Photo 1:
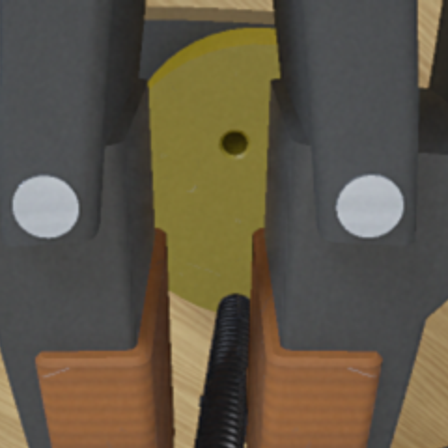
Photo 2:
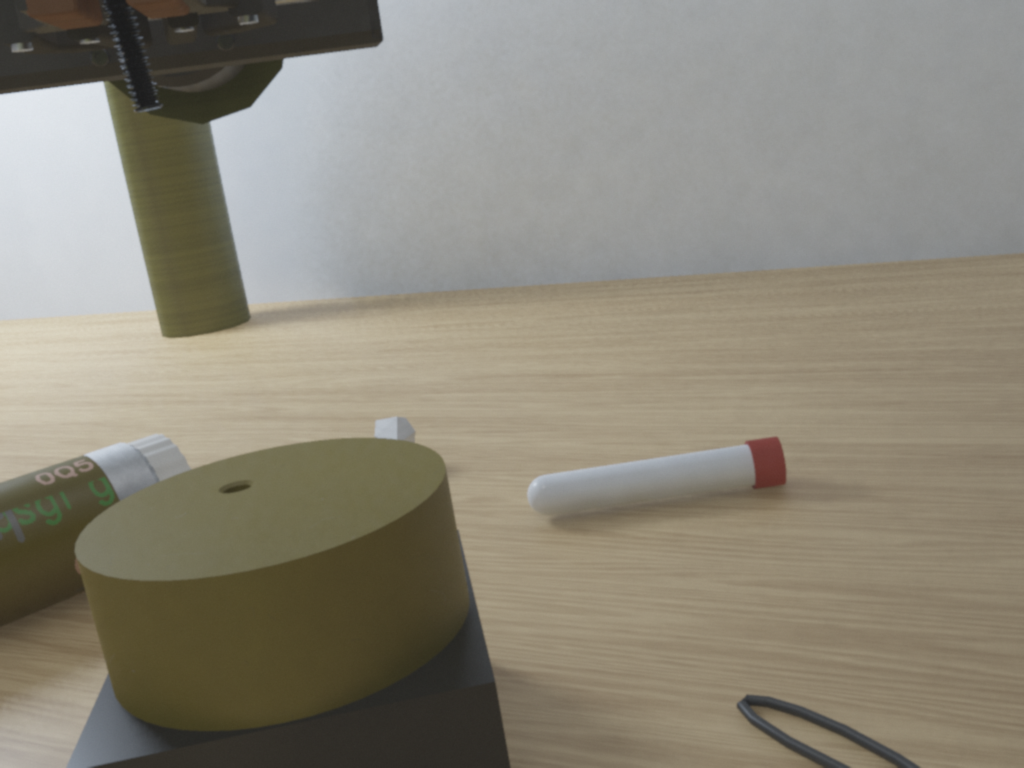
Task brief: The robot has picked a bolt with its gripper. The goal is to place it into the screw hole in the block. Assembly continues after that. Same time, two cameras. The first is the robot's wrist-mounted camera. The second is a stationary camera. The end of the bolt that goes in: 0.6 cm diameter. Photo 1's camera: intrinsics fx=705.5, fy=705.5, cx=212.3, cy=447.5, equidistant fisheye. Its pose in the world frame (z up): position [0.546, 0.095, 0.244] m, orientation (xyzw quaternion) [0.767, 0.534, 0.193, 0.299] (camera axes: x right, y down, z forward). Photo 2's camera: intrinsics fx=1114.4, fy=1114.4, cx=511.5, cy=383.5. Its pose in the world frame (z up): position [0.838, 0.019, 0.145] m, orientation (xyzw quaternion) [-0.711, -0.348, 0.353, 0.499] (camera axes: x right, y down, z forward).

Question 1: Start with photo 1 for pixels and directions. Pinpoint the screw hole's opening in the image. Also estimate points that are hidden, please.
(235, 144)

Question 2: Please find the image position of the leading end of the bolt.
(236, 309)

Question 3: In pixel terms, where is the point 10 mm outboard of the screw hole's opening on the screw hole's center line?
(235, 156)

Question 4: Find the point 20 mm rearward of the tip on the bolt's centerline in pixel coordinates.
(226, 388)

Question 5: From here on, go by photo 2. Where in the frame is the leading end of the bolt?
(148, 109)

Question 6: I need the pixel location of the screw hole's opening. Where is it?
(236, 486)

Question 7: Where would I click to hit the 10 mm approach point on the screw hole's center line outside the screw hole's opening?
(226, 444)

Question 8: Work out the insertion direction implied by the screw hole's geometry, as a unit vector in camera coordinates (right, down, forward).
[0.15, 0.96, 0.25]

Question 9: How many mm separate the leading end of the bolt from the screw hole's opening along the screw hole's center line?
83.5 mm

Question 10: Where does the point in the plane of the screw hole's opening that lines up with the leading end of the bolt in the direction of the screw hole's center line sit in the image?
(236, 486)

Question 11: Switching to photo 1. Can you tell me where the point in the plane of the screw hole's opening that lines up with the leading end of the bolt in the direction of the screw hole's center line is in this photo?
(235, 145)

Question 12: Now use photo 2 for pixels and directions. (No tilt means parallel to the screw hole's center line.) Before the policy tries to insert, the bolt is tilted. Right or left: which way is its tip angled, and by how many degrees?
Right, 3.7 degrees

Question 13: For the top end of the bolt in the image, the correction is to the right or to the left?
right

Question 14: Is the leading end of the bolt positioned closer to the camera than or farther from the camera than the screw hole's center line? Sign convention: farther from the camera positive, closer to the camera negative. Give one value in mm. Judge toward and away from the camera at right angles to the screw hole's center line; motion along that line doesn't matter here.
-0.1
